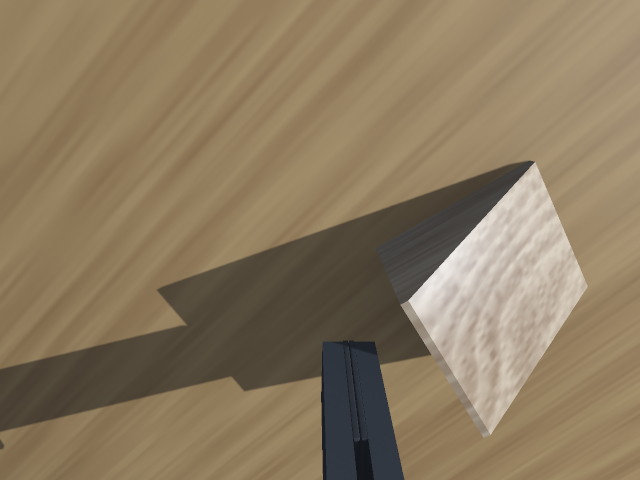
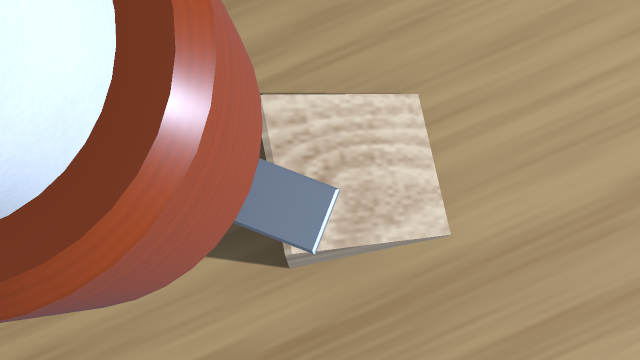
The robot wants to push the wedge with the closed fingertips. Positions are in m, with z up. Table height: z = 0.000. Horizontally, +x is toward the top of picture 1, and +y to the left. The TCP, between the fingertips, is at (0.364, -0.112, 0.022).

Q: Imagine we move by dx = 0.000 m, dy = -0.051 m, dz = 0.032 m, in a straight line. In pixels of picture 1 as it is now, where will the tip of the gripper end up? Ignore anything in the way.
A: (607, 470)

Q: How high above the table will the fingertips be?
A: 0.054 m

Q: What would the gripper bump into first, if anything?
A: The wedge
